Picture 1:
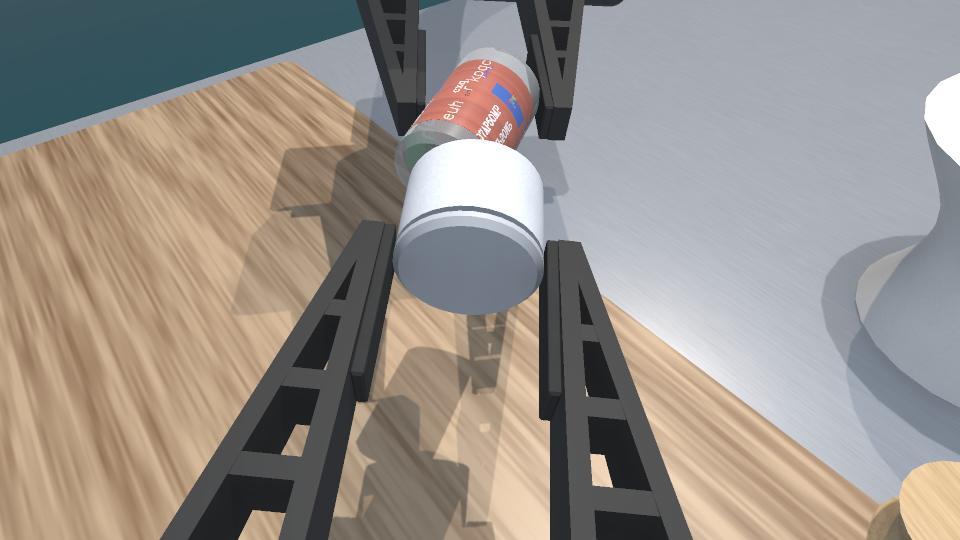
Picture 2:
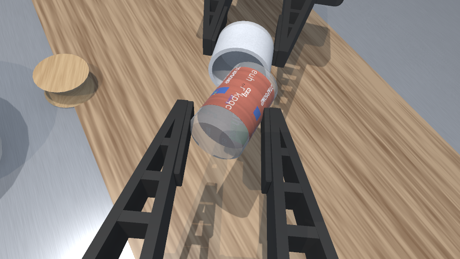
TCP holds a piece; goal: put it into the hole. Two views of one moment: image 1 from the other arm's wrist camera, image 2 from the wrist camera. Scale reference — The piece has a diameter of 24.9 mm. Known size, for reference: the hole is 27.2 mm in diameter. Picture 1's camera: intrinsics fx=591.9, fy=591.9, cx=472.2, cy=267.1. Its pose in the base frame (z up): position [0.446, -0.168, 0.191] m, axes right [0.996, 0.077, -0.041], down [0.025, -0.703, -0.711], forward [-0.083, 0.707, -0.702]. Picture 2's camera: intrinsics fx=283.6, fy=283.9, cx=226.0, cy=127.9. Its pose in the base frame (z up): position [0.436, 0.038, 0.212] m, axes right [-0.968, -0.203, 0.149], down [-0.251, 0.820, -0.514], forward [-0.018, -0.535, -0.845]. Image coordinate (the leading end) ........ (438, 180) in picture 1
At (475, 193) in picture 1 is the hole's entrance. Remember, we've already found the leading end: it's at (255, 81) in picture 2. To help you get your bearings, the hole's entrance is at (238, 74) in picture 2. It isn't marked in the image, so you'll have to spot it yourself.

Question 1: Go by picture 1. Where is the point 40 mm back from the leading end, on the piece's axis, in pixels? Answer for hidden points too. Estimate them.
(497, 90)
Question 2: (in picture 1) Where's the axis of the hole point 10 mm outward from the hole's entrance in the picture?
(478, 165)
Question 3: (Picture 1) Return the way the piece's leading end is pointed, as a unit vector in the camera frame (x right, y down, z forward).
[-0.36, 0.71, -0.60]
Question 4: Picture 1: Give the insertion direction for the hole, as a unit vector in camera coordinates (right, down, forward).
[-0.07, 0.77, -0.64]
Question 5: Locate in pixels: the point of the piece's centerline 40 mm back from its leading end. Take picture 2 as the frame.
(214, 138)
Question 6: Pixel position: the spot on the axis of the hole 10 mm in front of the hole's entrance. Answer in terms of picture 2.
(235, 87)
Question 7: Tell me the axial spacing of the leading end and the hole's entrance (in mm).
3.2 mm
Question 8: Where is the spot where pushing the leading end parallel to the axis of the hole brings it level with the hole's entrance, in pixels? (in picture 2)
(256, 77)
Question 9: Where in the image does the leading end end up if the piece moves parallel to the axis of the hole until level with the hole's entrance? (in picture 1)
(437, 190)
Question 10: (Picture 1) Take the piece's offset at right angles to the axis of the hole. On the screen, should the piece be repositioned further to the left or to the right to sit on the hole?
It should be repositioned further to the right.
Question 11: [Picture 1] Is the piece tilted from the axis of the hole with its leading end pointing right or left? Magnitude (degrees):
left, 17°
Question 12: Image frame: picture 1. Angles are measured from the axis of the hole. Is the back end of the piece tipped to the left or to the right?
right
